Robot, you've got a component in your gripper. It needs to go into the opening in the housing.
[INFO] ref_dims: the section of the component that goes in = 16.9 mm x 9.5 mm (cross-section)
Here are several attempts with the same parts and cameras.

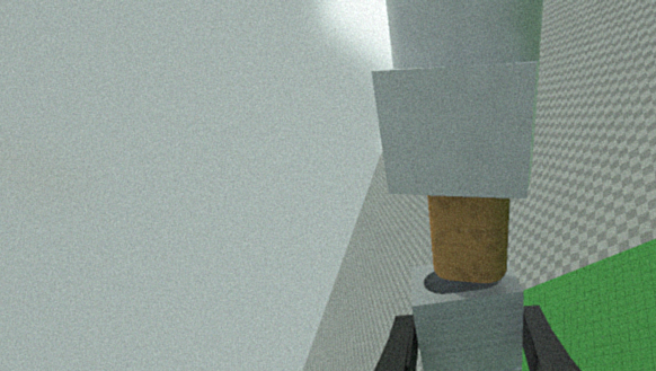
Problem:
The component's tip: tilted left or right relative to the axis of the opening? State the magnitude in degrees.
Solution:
2° left

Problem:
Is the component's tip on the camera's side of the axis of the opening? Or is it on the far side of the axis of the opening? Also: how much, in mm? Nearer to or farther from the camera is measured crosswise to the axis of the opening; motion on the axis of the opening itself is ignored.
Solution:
1.2 mm to the camera's side

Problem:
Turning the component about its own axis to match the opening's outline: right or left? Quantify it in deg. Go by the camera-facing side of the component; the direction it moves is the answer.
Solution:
20° right
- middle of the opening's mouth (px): [462, 278]

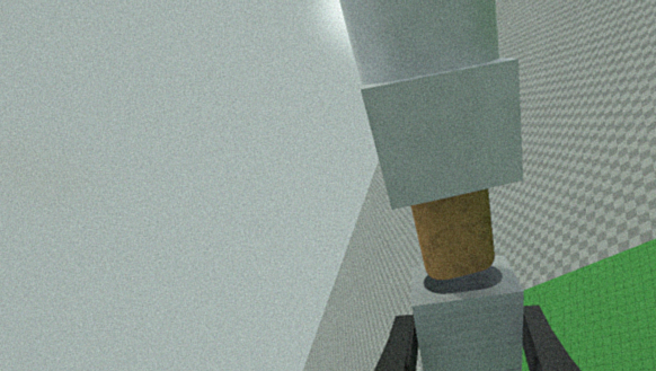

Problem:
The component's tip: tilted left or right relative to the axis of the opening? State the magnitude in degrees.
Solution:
4° right

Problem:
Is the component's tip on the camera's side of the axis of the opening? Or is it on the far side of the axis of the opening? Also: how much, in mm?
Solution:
2.3 mm to the far side

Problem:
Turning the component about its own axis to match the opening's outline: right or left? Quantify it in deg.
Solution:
5° left
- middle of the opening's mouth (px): [462, 278]

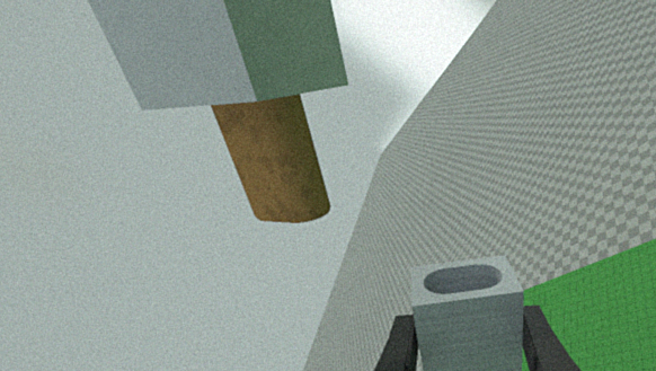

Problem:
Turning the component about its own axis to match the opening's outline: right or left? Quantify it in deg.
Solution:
25° right
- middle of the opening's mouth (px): [462, 278]

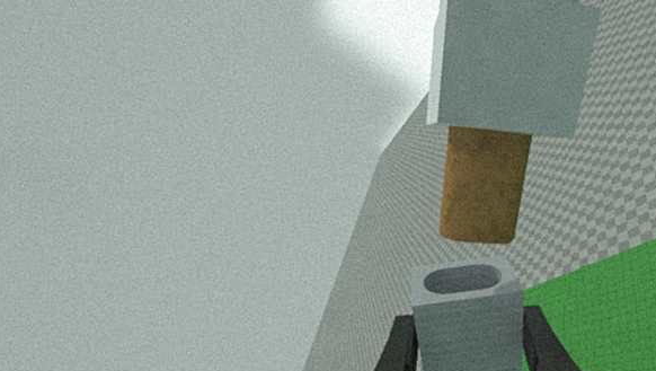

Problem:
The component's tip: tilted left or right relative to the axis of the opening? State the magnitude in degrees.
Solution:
11° left

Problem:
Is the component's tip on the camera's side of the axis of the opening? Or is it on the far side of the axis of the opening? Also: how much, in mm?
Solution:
0.2 mm to the far side

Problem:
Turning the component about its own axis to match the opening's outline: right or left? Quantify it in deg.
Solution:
2° left
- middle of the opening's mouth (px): [462, 278]

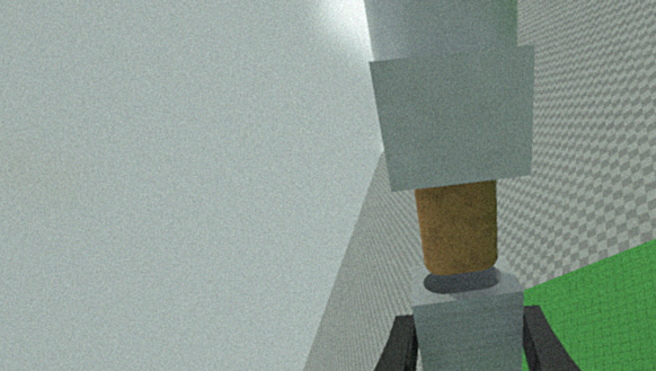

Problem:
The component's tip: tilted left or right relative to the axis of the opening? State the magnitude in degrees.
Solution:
0°

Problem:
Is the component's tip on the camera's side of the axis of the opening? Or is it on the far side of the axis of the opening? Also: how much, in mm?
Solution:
0.0 mm

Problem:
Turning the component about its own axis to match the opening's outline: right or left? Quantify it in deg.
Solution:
0°
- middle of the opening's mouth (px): [462, 278]

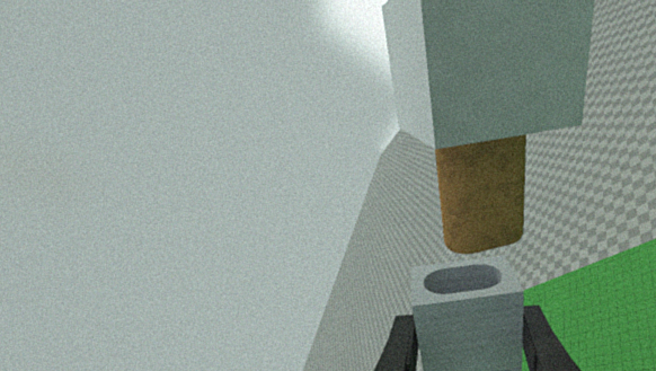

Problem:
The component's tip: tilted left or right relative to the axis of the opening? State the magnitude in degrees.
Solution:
0°

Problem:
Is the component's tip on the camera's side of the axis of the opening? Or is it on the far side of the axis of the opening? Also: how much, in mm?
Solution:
4.6 mm to the camera's side

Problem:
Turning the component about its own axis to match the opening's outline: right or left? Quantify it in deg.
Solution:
13° left
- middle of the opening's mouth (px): [462, 278]
